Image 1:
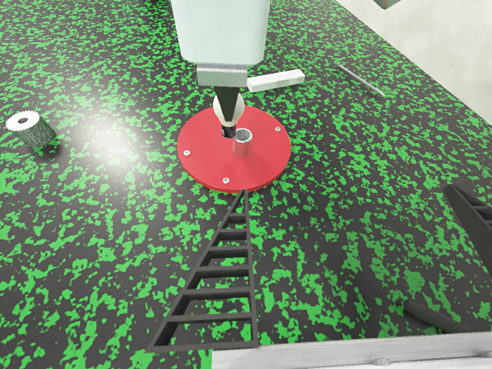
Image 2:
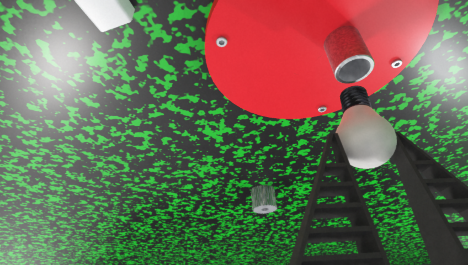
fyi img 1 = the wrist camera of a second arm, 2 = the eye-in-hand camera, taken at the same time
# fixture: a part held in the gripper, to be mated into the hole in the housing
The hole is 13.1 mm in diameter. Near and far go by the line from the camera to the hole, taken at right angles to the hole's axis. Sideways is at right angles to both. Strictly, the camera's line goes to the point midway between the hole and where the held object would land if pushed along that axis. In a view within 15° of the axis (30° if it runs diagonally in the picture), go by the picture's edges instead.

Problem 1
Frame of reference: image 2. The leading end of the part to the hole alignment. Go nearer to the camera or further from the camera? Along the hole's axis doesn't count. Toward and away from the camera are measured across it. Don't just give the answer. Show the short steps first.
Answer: Image 2: leading end at [353, 94], hole at [354, 70]
Image 1: leading end at [228, 134], hole at [242, 134]
Let g be the gap along the axis, d the offset away from image 2's camera, and s the offset to the right in image 2
s ≈ -4.3 mm
In image 2 it looks 9.6 mm out along the axis: 0.75 g + 0.66 d + 0.01 s = 9.6
In image 1 it looks -0.5 mm out along the axis: 0.7 g - 0.44 d - 0.56 s = -0.5
Solving: g = 2.9 mm, d = 11.3 mm
Final answer: Nearer

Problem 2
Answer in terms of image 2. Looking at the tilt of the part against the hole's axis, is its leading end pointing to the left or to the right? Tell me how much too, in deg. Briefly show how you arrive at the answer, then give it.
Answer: Leading end at [353, 94]
30 mm back along its center line: [366, 148]
If it were straight, that would be at [375, 150]
The difference has a component of 8.3 px to the left
At about 2.77 px/mm, that's 8.3 / 2.77 = 3.0 mm
Its rear end leans asin(3.0 / 30) = 6° that way, so its leading end points to the right
Final answer: 6° right

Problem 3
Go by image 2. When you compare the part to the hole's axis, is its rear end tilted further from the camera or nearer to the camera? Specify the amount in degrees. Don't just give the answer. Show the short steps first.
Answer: Leading end at [353, 94]
30 mm back along its center line: [366, 148]
If it were straight, that would be at [375, 150]
The difference has a component of 3.2 px nearer to the camera
At about 1.17 px/mm, that's 3.2 / 1.17 = 2.7 mm
Its rear end leans asin(2.7 / 30) = 5° that way, so its leading end points further from the camera
Final answer: 5° nearer
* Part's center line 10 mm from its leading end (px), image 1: [228, 124]
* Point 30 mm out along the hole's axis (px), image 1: [244, 105]
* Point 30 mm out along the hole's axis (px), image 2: [379, 126]
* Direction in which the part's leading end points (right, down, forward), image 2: [0.09, -0.80, 0.60]
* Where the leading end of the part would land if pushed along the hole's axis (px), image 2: [351, 89]
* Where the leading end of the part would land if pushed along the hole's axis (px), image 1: [228, 137]

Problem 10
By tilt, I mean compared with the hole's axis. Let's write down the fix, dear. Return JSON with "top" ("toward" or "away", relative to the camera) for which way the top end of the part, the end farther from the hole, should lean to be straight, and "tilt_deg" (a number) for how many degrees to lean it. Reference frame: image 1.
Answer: {"top": "toward", "tilt_deg": 8}

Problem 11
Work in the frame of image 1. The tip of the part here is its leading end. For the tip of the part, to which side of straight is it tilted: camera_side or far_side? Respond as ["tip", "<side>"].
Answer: ["tip", "camera_side"]
